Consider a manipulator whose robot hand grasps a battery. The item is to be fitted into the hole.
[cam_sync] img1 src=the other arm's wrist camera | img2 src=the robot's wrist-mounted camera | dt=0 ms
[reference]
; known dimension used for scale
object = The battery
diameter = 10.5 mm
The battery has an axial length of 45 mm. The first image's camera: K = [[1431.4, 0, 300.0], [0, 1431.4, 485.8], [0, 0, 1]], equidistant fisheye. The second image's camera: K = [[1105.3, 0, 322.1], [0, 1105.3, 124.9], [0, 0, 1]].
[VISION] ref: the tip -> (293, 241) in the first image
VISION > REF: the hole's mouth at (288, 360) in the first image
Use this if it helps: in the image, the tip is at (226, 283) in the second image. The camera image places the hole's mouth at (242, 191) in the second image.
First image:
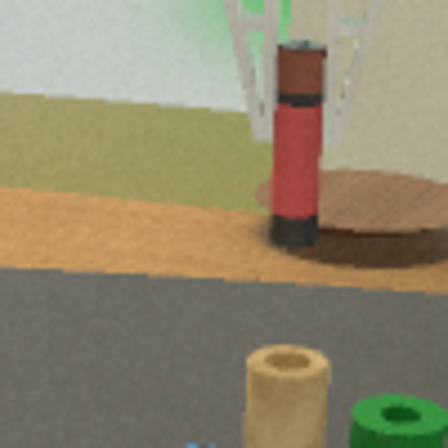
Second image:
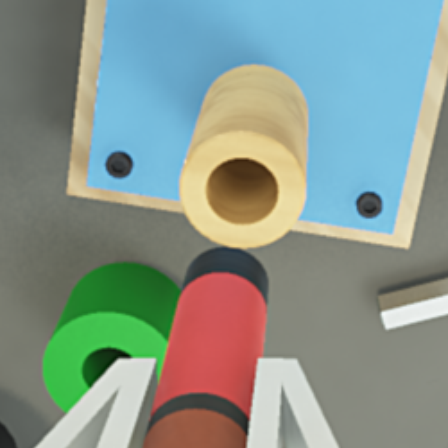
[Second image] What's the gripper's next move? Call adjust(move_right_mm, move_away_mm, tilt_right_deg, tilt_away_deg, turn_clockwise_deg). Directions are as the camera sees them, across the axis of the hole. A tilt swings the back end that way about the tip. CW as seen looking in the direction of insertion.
adjust(0.0, -0.1, 0, 0, 0)
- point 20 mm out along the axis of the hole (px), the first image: (291, 277)
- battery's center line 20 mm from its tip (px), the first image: (297, 154)
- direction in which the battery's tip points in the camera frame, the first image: [-0.04, 0.89, 0.46]
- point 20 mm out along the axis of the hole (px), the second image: (231, 252)
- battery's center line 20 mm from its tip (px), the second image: (211, 372)
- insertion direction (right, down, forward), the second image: [0.00, -0.34, 0.94]
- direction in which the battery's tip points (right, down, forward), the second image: [0.00, -0.34, 0.94]
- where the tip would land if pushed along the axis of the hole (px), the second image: (242, 192)
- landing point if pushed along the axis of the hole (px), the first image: (288, 360)
